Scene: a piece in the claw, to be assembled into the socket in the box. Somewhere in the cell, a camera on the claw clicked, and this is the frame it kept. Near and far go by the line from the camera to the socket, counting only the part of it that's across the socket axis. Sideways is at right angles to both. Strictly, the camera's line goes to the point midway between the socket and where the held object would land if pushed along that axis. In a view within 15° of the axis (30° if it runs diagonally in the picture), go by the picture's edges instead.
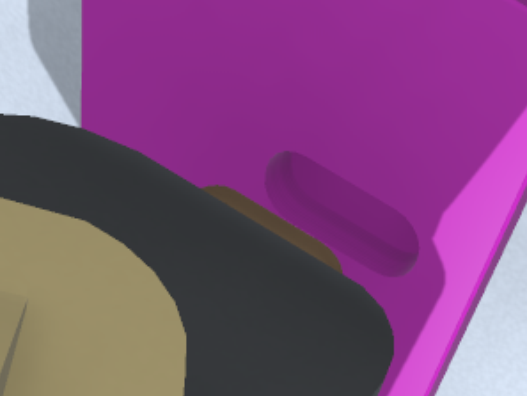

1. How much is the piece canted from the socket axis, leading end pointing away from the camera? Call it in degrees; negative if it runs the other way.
0

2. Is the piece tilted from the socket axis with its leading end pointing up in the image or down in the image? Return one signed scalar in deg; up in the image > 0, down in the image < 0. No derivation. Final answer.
0

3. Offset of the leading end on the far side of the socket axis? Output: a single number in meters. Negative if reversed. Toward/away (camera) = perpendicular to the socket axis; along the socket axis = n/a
0.0043

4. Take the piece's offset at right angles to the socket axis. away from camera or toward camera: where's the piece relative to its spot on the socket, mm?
away from camera, 4.3 mm

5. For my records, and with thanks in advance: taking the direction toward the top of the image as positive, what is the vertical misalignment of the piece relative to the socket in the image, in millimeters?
+2.9 mm

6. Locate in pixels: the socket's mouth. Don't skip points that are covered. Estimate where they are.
[341, 216]

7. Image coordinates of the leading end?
[272, 243]

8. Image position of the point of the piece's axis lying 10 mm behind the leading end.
[220, 288]

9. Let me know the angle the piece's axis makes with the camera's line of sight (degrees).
46°

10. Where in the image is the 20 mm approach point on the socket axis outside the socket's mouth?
[246, 305]

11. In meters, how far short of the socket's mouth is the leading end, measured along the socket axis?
0.0072 m

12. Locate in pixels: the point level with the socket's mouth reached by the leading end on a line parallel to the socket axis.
[304, 214]

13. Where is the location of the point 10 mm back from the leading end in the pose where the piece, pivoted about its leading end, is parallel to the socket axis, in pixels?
[221, 288]
